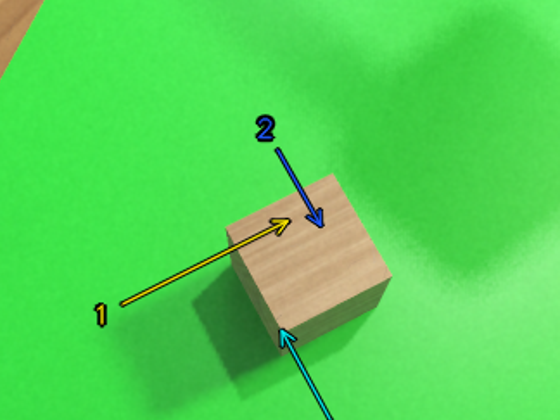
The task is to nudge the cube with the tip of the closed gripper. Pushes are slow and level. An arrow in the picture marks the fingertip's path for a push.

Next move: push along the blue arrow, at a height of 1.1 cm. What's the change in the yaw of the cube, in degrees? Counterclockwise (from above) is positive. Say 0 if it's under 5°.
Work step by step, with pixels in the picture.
The push goes from (277, 149) to (320, 225).
In the picture, it goes mostly down.
The center of mass is at (305, 269).
The push's line passes right of the center of mass.
Pushing down, right of the center of mass, turns it clockwise.
Answer: -27
